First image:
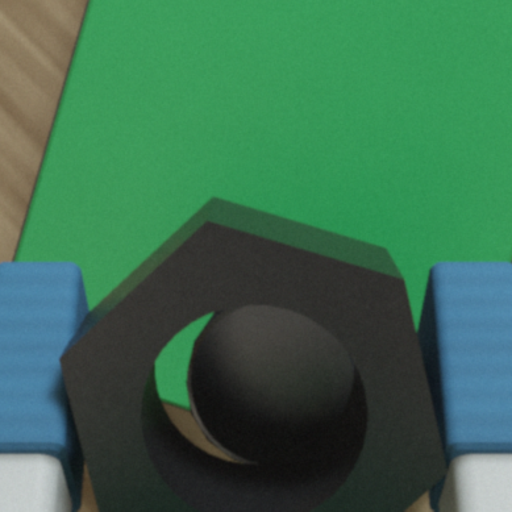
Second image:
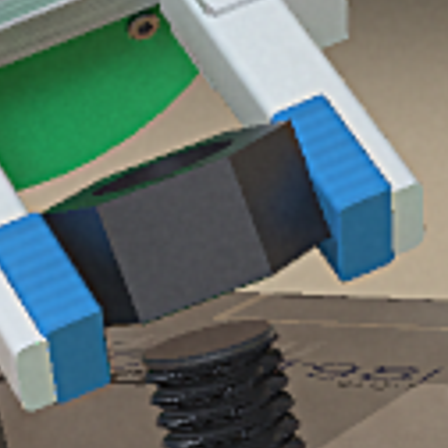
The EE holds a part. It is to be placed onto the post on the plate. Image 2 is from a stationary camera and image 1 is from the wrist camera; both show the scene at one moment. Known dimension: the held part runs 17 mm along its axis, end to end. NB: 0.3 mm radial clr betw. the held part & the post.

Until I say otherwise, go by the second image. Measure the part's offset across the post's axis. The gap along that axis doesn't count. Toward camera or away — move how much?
3 mm away from the camera.
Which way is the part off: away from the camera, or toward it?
toward
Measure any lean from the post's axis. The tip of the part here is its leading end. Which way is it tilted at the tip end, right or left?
right
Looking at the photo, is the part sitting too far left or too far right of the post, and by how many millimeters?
Too far right, 2 mm
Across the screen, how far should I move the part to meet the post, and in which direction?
2 mm to the left
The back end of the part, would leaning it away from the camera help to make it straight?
No
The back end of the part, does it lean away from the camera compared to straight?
Yes
